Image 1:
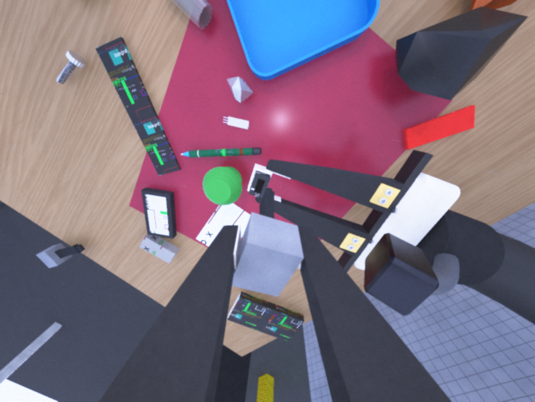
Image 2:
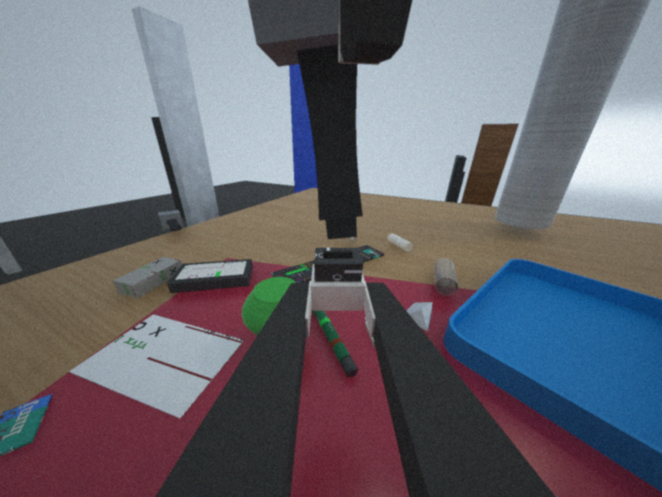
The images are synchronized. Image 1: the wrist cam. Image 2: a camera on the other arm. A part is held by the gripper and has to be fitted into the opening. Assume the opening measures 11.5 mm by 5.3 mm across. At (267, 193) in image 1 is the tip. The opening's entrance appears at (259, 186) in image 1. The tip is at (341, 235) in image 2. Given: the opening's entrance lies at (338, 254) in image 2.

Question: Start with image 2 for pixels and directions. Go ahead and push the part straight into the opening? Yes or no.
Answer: No. Tilt the part's rear end 6° to the right, pivoting on its tip. Move the part 0.0012 m to the left and 0.0058 m away from the viewer. Then push it straight in.
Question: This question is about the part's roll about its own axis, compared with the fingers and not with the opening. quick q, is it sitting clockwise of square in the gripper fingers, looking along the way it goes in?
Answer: yes
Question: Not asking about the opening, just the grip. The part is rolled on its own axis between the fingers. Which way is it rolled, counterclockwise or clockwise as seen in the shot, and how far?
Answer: Clockwise, 17°
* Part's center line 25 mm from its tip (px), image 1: (266, 212)
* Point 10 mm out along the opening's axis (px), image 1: (259, 191)
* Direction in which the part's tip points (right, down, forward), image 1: [0.03, -0.53, 0.85]
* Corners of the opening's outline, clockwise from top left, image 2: (323, 251), (351, 251), (353, 258), (323, 258)
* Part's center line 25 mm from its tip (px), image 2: (335, 159)
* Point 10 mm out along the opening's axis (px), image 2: (338, 232)
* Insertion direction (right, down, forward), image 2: [0.00, 0.86, 0.52]
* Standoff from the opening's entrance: 0.0114 m
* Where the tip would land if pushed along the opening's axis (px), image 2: (340, 263)
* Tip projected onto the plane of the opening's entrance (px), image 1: (266, 187)
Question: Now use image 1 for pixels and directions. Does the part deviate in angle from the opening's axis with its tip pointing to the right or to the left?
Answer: Right
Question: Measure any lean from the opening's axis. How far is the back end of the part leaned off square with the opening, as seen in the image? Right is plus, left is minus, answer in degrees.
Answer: -2°
